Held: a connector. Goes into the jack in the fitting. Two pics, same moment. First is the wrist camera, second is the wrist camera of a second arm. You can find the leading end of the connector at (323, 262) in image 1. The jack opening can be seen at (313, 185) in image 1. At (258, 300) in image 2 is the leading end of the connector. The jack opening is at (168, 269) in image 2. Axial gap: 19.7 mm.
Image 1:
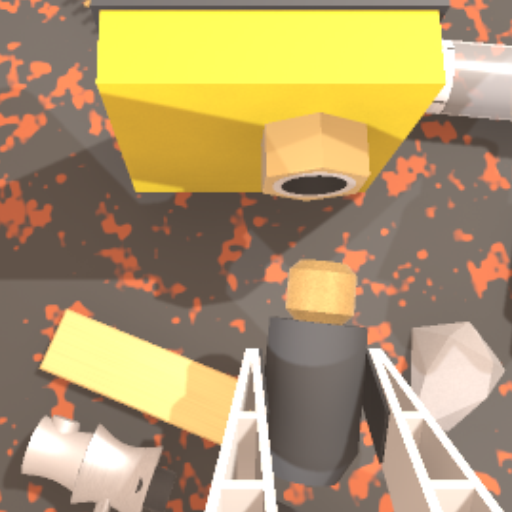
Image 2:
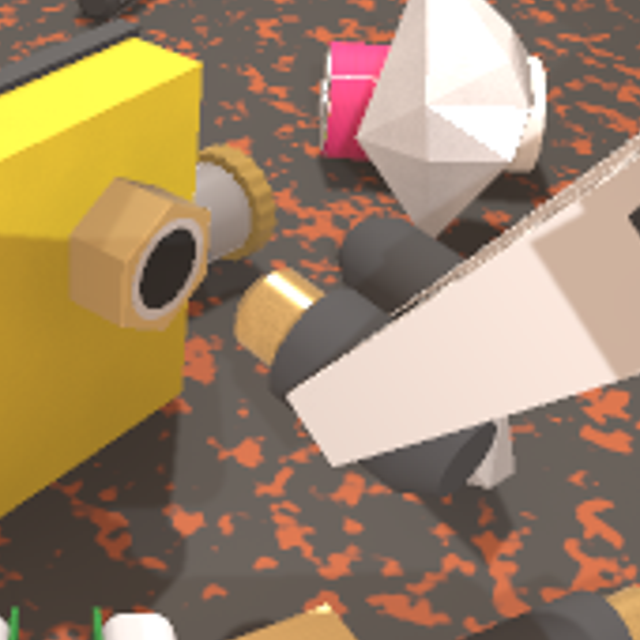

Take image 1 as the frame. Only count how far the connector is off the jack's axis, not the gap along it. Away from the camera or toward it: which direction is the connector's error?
Toward the camera.

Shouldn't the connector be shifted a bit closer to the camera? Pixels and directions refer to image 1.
No

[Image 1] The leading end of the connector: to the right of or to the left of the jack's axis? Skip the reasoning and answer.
right

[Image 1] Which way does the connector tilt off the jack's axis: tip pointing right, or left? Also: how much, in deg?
8 degrees right

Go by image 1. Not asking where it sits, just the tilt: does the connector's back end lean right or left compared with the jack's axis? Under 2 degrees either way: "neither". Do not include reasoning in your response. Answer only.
left

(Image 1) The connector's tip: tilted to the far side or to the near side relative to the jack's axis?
near side

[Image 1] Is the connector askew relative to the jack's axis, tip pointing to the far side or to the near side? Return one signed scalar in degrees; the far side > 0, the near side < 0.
-7
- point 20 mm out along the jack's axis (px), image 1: (317, 265)
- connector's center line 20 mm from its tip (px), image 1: (316, 348)
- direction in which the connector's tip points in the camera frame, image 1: [0.11, -0.98, 0.14]
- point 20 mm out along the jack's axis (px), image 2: (254, 311)
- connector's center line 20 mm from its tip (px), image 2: (340, 363)
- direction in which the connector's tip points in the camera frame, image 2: [-0.64, -0.50, 0.58]
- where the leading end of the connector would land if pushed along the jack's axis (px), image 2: (173, 258)
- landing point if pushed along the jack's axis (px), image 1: (320, 183)
